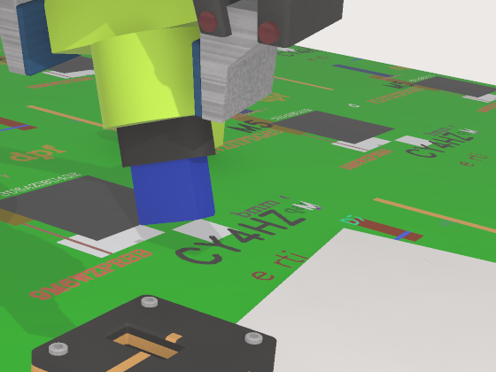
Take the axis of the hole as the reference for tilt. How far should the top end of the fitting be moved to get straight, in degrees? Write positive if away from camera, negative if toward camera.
-16°

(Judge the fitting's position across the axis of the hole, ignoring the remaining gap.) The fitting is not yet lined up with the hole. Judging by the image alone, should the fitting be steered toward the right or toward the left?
Toward the left

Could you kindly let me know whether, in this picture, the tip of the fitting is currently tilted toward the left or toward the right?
The tip is tilted toward the right.

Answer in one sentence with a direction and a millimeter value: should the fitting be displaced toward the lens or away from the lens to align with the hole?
It should be displaced 4.7 mm toward the lens.

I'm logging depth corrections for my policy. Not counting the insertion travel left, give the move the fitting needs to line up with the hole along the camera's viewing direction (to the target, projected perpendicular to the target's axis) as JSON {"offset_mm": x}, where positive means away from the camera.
{"offset_mm": -4.7}

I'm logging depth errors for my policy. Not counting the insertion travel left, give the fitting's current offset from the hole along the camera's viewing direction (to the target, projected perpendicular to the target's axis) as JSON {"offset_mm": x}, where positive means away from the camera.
{"offset_mm": 4.7}
